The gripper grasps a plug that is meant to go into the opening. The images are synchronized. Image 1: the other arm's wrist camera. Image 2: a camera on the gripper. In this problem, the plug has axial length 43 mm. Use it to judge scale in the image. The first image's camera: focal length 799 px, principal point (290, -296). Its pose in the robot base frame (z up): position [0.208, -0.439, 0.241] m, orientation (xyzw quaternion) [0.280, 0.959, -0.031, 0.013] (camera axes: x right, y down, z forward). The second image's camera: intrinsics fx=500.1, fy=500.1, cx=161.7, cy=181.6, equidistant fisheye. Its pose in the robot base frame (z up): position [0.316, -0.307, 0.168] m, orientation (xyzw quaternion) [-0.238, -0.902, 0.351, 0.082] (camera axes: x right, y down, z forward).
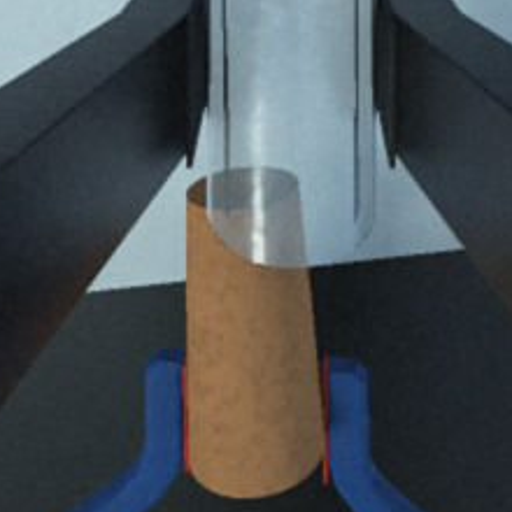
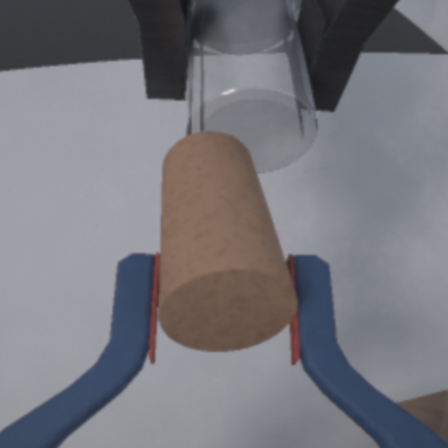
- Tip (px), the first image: (242, 186)
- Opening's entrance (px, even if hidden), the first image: (292, 204)
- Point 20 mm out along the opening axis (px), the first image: (293, 307)
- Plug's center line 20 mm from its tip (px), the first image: (249, 303)
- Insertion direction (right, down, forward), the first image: [-0.01, -1.00, -0.07]
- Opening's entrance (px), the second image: (252, 135)
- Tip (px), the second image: (207, 169)
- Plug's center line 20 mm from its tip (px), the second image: (216, 226)
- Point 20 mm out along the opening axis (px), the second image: (257, 208)
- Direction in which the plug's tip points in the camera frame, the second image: [-0.02, -0.62, 0.78]
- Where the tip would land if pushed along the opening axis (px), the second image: (207, 158)
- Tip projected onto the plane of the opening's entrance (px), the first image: (242, 170)

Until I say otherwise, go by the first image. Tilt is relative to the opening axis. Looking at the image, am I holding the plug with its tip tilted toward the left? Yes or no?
Yes

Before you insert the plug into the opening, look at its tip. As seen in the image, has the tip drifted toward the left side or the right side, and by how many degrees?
The left side, 3 degrees

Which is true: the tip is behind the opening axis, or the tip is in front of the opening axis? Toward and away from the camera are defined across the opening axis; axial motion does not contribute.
Behind

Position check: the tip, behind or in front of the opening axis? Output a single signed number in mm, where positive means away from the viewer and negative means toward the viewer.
9.9

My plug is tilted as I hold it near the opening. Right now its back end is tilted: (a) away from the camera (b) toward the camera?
b

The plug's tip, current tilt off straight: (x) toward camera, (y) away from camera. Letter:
y

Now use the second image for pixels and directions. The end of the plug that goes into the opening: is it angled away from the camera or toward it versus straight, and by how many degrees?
Away from the camera, 16°

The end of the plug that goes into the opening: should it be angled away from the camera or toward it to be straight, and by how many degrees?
Toward the camera, 16°

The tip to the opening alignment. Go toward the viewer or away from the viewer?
Toward

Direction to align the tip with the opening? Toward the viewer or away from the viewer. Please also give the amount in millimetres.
8.0 mm toward
